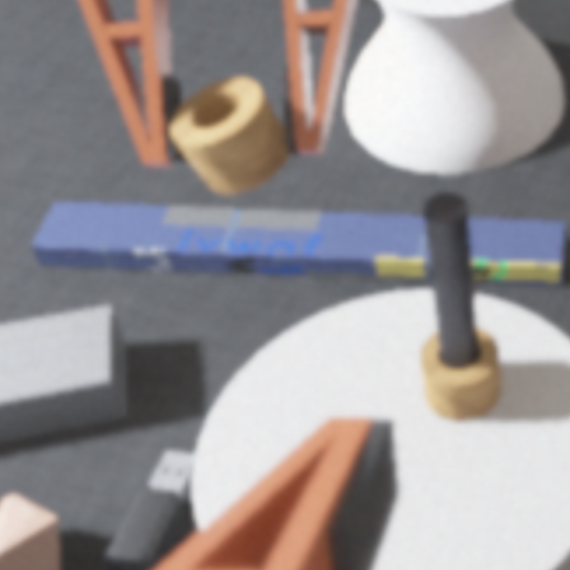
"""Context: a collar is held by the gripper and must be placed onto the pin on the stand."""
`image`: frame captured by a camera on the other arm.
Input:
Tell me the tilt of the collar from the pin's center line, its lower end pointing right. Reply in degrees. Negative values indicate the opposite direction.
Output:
17
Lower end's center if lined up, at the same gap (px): (441, 171)
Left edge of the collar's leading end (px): (206, 177)
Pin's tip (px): (444, 202)
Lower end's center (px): (249, 160)
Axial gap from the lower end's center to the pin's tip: 0.93 cm
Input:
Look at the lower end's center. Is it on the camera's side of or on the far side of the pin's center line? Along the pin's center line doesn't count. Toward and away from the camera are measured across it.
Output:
Far side
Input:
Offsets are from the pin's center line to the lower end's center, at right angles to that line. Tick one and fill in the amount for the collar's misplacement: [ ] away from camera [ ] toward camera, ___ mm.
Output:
Away from camera, 12.6 mm
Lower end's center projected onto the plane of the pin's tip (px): (256, 192)
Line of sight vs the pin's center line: 46°
